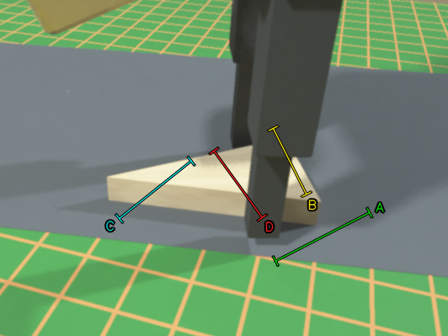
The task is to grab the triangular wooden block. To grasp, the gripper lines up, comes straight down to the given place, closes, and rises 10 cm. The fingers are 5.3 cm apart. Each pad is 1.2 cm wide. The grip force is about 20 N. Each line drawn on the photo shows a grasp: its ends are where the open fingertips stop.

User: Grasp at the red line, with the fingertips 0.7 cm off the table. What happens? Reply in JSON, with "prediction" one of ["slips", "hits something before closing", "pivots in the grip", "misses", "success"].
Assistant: {"prediction": "success"}
